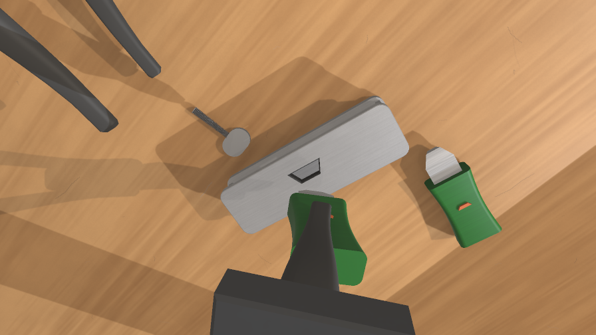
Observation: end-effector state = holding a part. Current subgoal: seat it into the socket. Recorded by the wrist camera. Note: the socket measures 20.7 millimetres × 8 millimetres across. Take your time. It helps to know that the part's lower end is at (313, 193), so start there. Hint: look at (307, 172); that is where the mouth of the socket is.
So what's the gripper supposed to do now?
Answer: Swing the part's back end 4.3° to the left and 3.8° further from the camera, pivoting on its tip. Twist it 39.9° anticlockwise, as seen from its back end. Move the part 4 mm to the left and 4 mm nearer to the camera. Then guide it straight in.
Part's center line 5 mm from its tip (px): (314, 197)
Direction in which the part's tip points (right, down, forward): [-0.03, -0.31, 0.95]
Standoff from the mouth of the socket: 22 mm
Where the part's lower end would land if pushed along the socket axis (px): (314, 178)
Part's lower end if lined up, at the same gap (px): (306, 187)
